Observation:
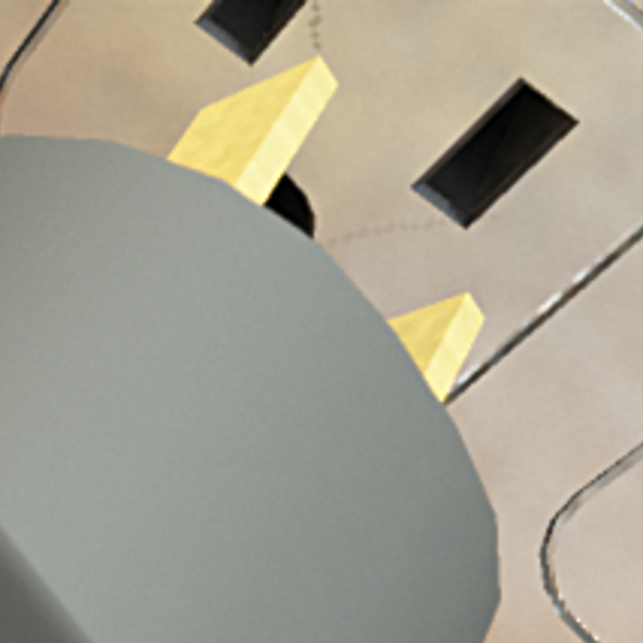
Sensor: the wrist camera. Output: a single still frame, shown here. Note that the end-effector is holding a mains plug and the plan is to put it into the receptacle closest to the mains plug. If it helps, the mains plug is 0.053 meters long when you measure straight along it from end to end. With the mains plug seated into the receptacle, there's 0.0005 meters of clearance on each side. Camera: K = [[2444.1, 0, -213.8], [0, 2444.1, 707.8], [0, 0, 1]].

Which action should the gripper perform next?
Twist the mains plug 22 degrees anticlockwise, as seen from its rear end. Move the mains plug 0.0012 m toward the viewer. Then guide it straight in.
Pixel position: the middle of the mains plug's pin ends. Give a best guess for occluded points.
(253, 246)
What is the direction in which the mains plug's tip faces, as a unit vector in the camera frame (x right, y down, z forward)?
[0.46, -0.67, 0.58]
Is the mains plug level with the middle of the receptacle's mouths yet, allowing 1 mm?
No
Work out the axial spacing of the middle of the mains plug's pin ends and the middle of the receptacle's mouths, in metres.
0.0073
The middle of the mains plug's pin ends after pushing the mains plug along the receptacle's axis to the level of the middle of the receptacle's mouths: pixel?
(303, 157)
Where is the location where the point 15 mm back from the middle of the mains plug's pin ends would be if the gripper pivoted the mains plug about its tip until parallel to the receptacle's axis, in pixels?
(136, 454)
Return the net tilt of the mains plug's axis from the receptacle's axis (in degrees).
2
